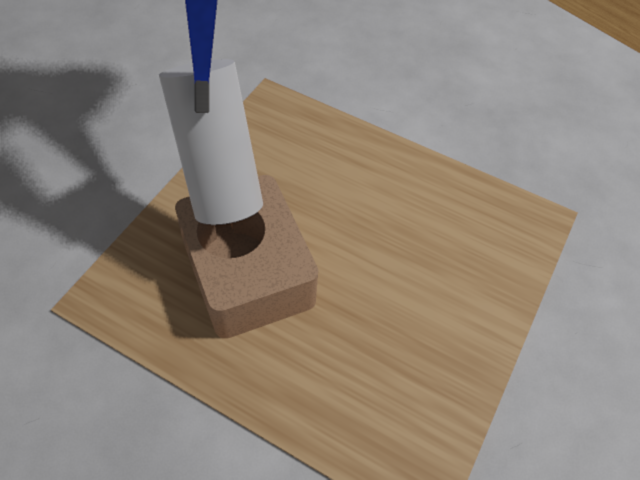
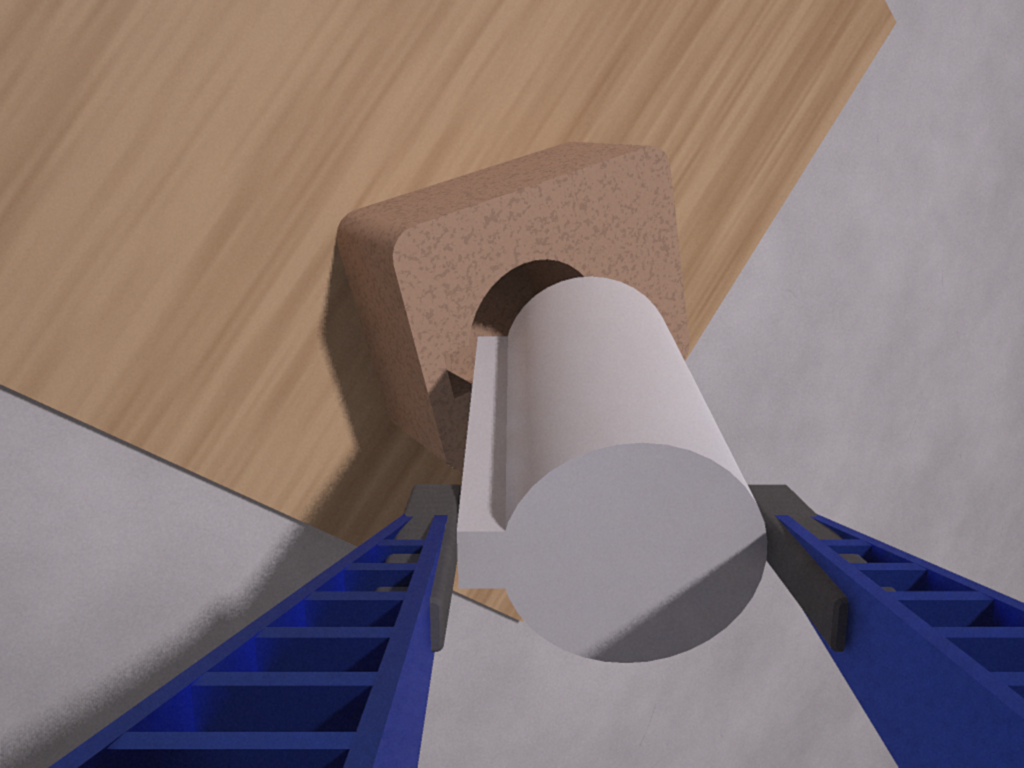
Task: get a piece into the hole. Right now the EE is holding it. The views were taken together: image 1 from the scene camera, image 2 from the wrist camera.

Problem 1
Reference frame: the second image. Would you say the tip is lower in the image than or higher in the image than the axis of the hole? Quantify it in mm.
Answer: 0 mm
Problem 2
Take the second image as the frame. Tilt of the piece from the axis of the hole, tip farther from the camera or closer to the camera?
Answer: Farther
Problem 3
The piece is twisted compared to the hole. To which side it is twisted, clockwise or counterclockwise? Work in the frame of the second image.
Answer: Clockwise
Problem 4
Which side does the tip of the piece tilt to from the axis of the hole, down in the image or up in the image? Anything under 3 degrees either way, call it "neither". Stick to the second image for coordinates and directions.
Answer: Up
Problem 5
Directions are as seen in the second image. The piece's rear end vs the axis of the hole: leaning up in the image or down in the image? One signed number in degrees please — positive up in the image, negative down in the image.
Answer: -18.5
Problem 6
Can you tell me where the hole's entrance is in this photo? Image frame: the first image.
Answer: x=231, y=229
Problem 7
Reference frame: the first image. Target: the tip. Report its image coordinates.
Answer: x=229, y=209
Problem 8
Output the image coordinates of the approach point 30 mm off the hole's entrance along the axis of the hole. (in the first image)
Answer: x=227, y=199
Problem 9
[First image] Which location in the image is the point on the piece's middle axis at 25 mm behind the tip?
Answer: x=219, y=169
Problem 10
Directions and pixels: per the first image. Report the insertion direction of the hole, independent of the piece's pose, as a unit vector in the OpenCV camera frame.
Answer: [-0.04, 0.56, 0.83]
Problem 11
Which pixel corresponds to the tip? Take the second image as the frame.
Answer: x=587, y=356
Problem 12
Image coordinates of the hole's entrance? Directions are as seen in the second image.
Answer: x=538, y=338
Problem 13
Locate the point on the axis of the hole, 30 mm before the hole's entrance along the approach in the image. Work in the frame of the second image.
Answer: x=607, y=367
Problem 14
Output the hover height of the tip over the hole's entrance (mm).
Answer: 21
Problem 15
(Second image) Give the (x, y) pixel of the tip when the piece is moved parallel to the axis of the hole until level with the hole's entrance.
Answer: x=539, y=337
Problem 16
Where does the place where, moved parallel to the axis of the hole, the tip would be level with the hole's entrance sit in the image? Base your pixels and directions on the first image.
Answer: x=231, y=229
